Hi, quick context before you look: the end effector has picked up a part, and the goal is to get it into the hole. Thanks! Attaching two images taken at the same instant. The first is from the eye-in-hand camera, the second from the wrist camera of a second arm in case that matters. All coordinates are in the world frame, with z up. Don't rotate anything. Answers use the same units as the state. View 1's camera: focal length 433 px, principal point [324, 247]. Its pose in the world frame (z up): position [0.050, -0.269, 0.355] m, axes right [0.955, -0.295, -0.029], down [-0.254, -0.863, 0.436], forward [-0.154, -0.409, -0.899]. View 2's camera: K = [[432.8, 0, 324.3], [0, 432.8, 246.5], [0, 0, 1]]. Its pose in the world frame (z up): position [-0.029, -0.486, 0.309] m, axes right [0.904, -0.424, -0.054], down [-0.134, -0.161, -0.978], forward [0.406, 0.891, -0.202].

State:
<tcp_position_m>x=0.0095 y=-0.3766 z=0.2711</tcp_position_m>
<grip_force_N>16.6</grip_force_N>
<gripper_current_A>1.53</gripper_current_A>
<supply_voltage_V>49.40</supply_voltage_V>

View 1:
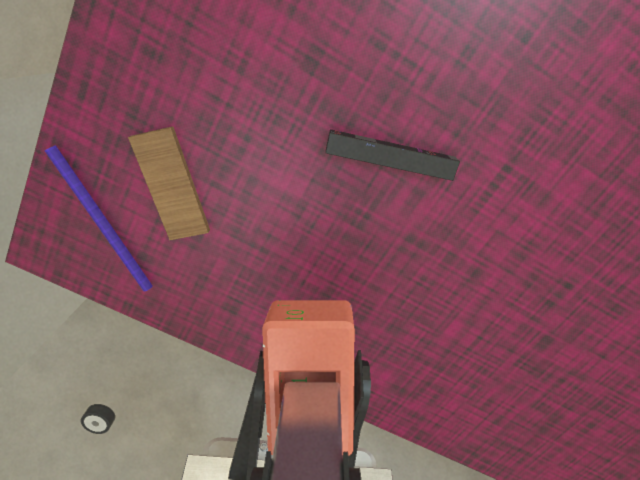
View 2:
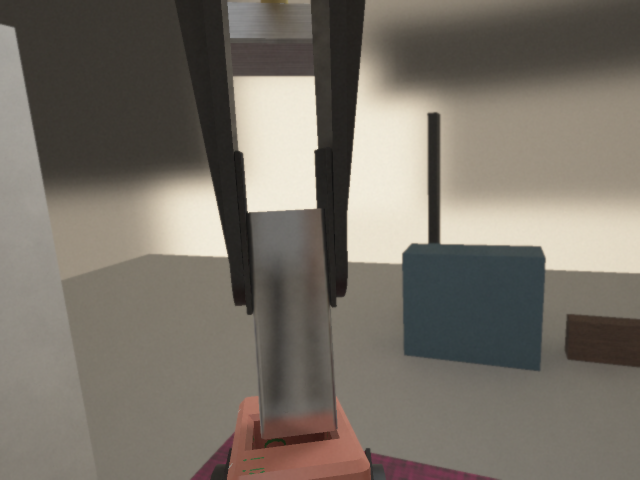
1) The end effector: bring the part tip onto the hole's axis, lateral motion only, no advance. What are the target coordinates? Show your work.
Now at x=0.0095 y=-0.3766 z=0.2711
Move by x=-0.0017 y=0.0016 z=-0.0002
x: 0.0095 - 0.0017 = 0.0078
y: -0.3766 + 0.0016 = -0.3750
z: 0.2711 - 0.0002 = 0.2709
=> x=0.0078 y=-0.3750 z=0.2709
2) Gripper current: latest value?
1.53 A
